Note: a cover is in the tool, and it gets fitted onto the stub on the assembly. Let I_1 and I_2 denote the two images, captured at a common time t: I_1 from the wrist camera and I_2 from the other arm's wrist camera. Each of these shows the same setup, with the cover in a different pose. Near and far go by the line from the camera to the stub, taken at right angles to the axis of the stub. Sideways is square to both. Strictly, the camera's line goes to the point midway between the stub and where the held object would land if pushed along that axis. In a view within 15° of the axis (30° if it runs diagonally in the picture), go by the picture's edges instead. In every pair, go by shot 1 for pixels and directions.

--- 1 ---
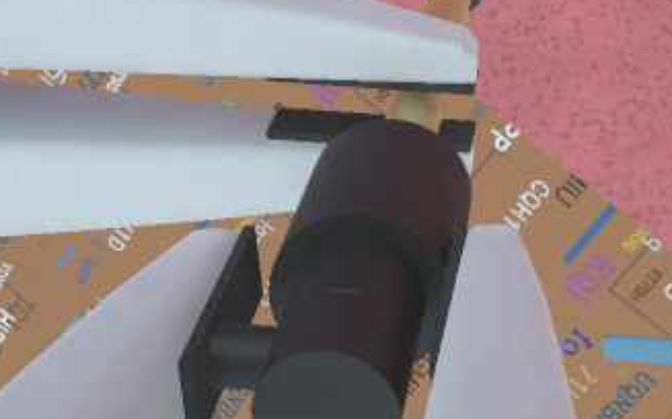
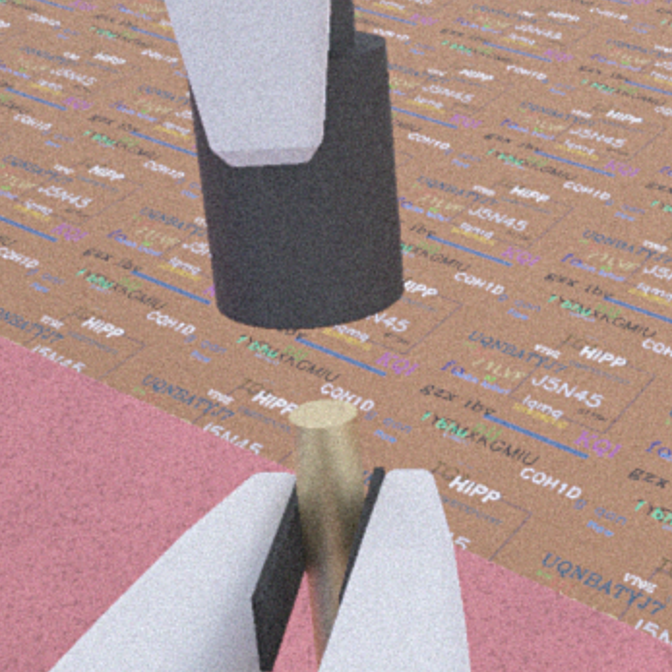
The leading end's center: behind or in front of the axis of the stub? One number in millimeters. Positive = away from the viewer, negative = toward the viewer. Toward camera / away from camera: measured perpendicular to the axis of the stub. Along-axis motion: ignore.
0
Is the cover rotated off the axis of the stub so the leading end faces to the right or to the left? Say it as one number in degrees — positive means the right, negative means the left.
0.0
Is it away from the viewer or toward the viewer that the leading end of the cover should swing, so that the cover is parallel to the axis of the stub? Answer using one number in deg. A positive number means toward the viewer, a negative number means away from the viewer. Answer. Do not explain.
0.0
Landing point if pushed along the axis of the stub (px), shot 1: (405, 147)
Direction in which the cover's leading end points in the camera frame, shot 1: [0.00, -0.37, 0.93]
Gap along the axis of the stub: 13 mm

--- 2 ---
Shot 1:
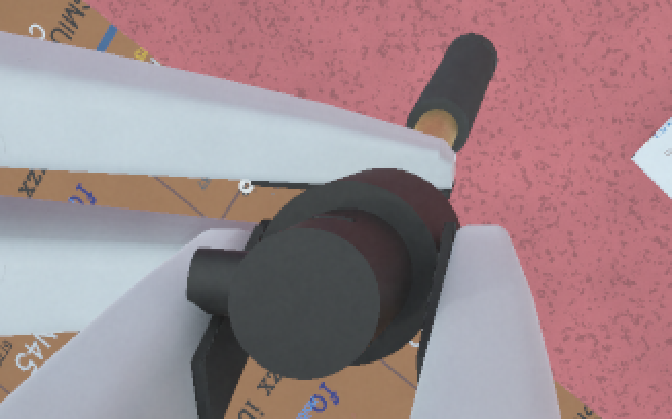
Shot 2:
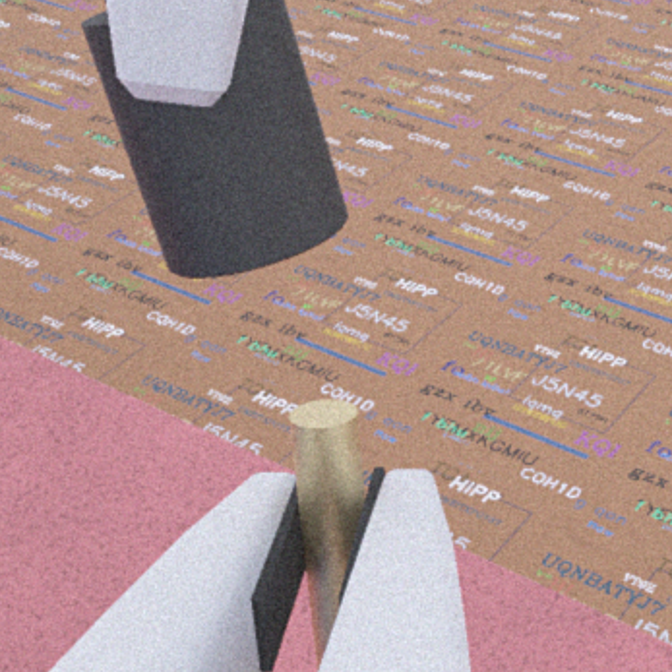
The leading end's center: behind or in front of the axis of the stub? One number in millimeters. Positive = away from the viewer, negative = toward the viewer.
-6
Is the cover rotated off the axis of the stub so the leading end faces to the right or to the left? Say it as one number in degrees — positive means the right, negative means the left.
5.2
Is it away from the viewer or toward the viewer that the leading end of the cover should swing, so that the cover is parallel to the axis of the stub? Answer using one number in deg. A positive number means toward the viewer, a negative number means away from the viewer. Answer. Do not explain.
9.9
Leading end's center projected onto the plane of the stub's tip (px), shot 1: (404, 206)
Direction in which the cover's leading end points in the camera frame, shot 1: [0.01, -0.01, 1.00]
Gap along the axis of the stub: 18 mm
